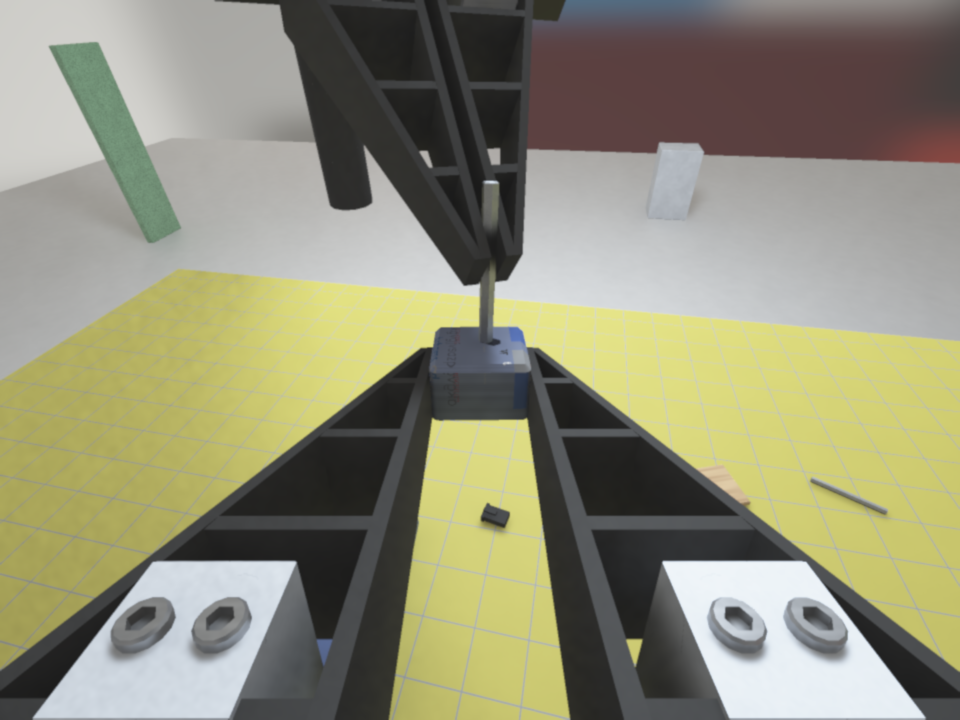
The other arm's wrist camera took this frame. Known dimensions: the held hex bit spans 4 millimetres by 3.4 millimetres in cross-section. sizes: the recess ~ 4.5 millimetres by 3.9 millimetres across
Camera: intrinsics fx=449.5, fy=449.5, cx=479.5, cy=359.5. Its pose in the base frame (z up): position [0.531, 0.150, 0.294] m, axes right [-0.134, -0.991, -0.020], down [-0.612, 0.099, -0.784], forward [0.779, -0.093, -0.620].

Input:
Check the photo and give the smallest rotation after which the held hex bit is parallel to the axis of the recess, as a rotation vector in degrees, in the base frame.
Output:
[-2, -1, 0]
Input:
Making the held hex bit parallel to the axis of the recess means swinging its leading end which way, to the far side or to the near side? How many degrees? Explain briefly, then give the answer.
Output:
If it were straight, the held hex bit would be seen about 62° from end-on
It's seen about 64° from end-on
Its back end leans 64 - 62 = 2° to the far side, so its leading end points to the near side
So: 2° to the far side
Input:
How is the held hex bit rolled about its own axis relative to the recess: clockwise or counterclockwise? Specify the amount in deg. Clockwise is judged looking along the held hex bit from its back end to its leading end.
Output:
Unclear from this view: somewhere between 6° counterclockwise and 38° counterclockwise. A closer look or another angle would help.
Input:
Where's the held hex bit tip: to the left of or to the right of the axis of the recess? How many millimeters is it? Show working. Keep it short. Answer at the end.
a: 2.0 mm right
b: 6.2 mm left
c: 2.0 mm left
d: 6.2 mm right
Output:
Leading end at [485, 340], recess at [493, 342]
Gap along the axis ≈ 0.2 mm
Pushed straight in, it lands at [485, 341]
Its miss has a component of 7.6 px left
Scale that way ≈ 3.75 px/mm
Offset = 7.6 / 3.75 = 2.0 mm
So: c
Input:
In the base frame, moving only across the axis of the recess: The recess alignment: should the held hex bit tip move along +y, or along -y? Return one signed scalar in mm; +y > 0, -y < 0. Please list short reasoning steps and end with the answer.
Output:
Move right ≈ 2.0 mm, along [-0.16, -0.99, -0.02]
Move to the far side ≈ -0.2 mm, along [0.98, -0.15, -0.14]
y: 2.0 × -0.99 + -0.2 × -0.15 = -2.0 mm
So: -2.0
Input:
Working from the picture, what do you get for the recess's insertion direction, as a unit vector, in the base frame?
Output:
[-0.14, 0.04, -0.99]
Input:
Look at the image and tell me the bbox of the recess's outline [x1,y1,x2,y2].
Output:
[485, 338, 500, 345]
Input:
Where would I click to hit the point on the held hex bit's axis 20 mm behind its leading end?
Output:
[487, 267]
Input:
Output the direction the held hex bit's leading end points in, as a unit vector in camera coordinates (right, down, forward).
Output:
[-0.02, 0.88, 0.48]
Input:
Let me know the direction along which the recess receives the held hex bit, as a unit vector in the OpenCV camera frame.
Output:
[0.00, 0.87, 0.50]
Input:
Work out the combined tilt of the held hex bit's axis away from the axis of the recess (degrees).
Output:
2
